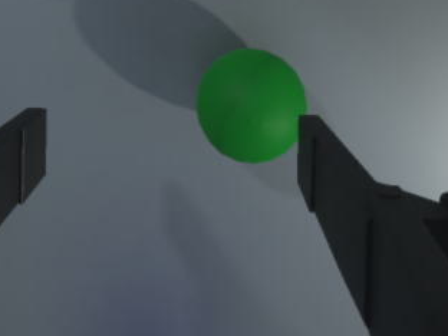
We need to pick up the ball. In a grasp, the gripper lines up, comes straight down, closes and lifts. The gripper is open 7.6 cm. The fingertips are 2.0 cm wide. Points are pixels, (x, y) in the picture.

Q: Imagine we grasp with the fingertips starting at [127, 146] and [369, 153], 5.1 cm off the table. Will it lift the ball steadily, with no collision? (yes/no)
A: no
